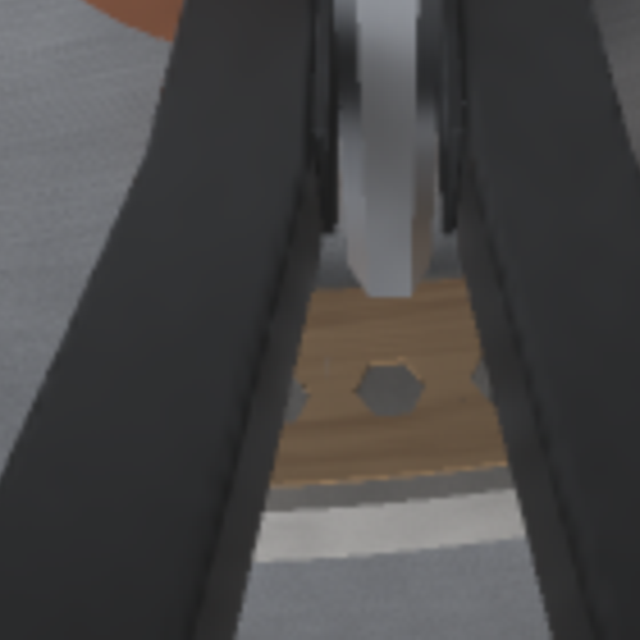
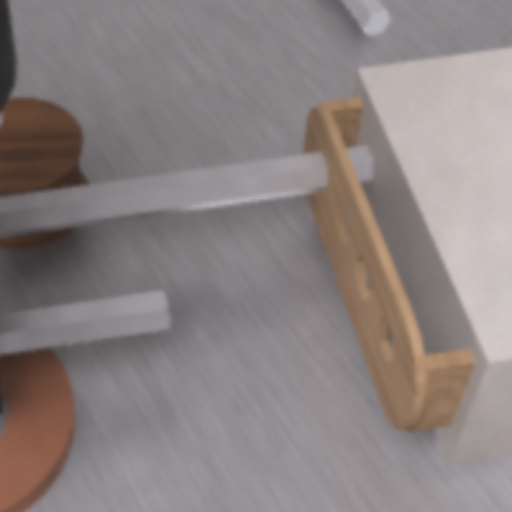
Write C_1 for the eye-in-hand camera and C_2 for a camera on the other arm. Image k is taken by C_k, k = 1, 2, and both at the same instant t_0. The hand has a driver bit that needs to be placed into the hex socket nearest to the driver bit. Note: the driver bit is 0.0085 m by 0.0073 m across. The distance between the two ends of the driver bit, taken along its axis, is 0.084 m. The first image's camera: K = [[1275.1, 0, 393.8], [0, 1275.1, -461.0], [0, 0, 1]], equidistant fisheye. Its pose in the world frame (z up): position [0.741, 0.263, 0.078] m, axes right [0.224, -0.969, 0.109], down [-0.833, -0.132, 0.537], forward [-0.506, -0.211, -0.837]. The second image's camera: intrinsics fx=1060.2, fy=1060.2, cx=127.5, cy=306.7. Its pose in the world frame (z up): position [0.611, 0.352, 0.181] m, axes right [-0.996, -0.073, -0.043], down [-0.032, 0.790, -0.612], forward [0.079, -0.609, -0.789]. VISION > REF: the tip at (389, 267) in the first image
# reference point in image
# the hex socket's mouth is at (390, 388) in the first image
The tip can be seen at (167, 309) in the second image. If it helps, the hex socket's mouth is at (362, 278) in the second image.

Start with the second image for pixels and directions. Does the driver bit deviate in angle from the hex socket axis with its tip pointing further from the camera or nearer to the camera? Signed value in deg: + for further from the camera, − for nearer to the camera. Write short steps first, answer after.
If it were straight, the driver bit would be seen about 84° from end-on
It's seen about 84° from end-on
Its rear end leans 84 - 84 = 0°
Answer: 0
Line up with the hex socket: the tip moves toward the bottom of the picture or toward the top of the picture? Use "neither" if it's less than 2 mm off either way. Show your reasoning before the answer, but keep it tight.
Tip at (167, 309), hex socket at (362, 278)
Gap along the axis ≈ 38.2 mm
Pushed straight in, it lands at (362, 280)
Its miss has a component of 1.7 px toward the bottom of the picture
Scale that way ≈ 5.19 px/mm
Offset = 1.7 / 5.19 = 0.3 mm
Answer: neither
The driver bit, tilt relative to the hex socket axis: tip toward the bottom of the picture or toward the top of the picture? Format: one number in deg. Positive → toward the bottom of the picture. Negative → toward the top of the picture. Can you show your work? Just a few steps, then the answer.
Tip at (167, 309)
30 mm back along its center line: (11, 333)
If it were straight, that would be at (11, 333)
The difference has a component of 0.0 px toward the top of the picture
At about 5.29 px/mm, that's 0.0 / 5.29 = 0.0 mm
Its rear end leans asin(0.0 / 30) = 0° that way
Answer: 0
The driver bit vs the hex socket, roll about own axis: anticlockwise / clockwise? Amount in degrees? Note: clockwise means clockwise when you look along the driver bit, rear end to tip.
6° clockwise
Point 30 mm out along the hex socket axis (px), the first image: (389, 302)
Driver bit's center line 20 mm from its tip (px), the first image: (388, 179)
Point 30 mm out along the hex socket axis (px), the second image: (209, 301)
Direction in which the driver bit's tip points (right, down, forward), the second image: [0.99, -0.15, 0.06]
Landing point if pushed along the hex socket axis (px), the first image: (390, 383)
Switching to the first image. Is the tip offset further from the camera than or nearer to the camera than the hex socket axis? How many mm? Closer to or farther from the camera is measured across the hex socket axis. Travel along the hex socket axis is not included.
0.6 mm further
